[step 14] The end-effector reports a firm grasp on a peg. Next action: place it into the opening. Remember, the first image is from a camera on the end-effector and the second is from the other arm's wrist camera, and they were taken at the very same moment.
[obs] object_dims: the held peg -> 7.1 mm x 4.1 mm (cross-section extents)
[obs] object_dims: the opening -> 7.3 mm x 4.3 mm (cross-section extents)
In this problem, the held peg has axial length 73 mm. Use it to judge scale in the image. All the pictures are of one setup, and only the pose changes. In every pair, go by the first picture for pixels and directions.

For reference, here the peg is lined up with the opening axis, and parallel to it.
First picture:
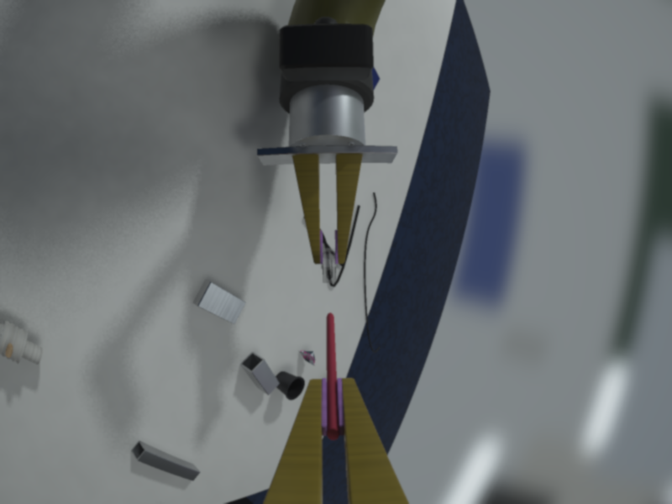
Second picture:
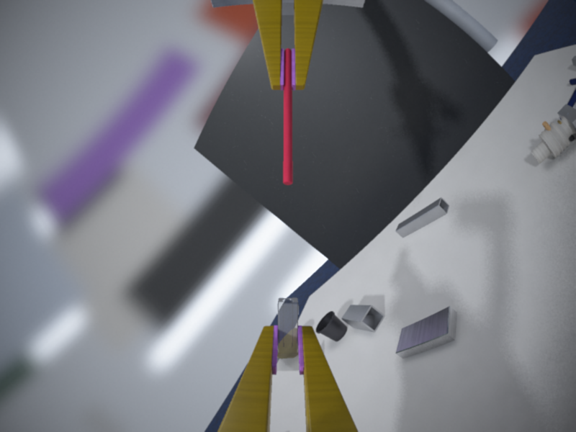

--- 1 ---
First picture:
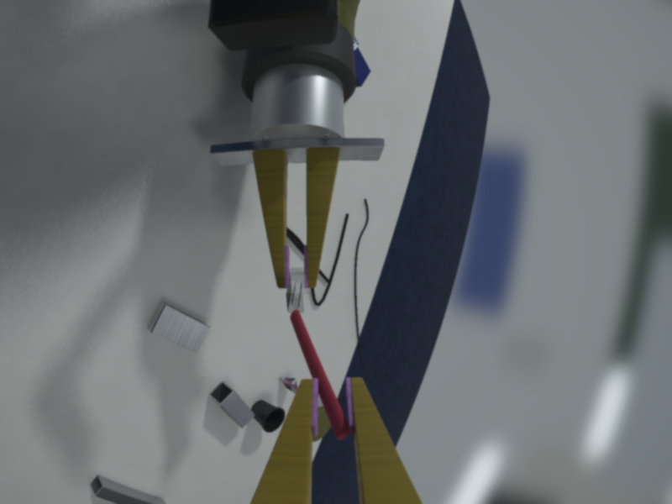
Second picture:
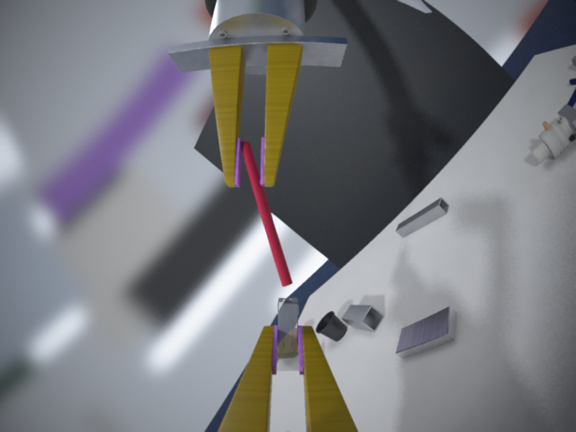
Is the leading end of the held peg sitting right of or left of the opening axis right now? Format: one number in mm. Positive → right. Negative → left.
0.7
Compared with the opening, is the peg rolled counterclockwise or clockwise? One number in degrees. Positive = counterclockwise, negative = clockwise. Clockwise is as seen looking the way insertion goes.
-30
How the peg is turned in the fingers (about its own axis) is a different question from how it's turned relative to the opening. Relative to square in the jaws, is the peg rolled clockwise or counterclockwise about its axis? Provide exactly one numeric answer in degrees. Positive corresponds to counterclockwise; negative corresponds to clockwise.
-30
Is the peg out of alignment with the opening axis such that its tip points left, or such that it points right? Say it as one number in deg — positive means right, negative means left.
-18

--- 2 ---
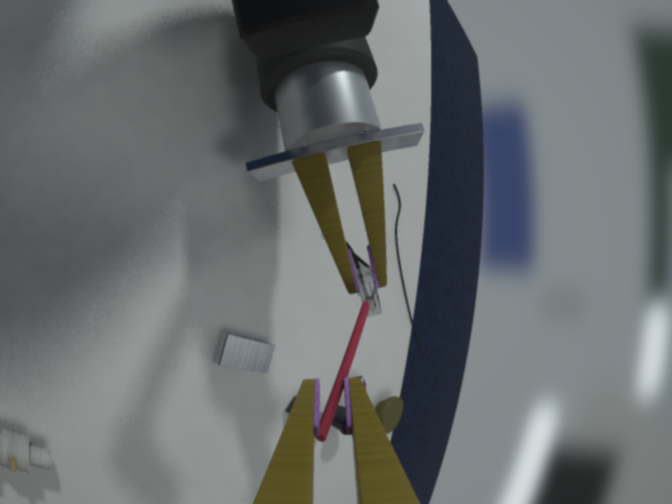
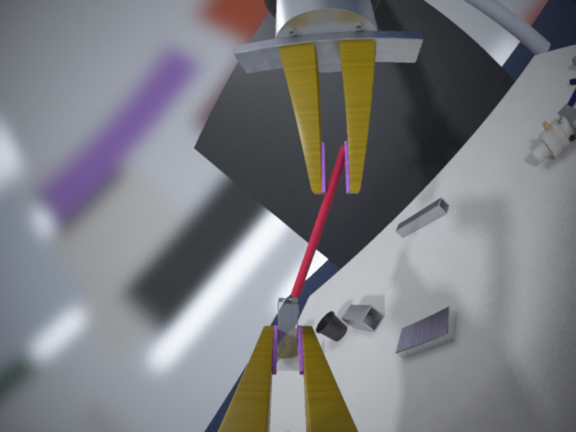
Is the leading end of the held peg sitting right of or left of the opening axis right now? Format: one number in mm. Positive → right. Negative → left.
-2.9
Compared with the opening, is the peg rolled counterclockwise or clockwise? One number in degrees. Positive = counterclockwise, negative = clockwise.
-12
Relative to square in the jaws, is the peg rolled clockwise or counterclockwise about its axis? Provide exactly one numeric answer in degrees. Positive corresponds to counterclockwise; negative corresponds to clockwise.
2
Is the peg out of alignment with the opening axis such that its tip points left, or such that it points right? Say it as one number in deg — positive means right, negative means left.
20
